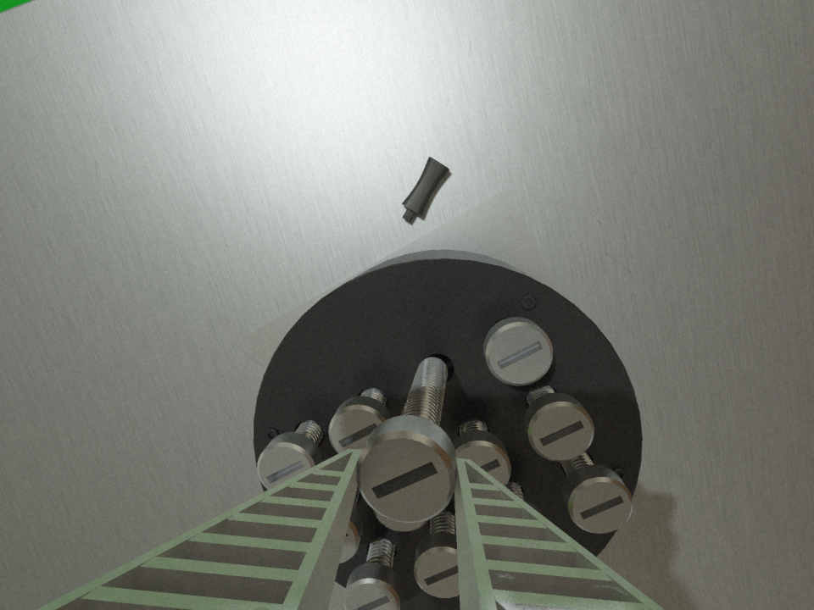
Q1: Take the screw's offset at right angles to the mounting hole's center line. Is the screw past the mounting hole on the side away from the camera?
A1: No

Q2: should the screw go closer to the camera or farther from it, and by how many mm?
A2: farther from the camera, 2.4 mm

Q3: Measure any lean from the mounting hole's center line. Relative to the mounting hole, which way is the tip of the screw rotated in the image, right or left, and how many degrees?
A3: Right, 3.5 degrees

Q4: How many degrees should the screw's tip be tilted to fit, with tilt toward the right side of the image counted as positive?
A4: -3.5°

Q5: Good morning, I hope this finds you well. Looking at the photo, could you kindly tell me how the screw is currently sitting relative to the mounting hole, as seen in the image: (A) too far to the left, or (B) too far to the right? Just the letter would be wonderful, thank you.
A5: A

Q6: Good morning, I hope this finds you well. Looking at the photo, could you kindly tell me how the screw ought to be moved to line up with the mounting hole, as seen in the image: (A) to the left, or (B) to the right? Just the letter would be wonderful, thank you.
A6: B
